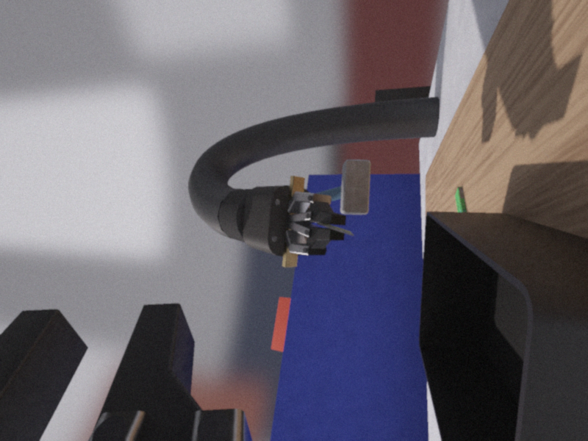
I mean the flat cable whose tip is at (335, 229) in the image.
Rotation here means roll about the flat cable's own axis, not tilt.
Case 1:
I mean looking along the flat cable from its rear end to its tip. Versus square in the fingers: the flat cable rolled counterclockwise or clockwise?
counterclockwise
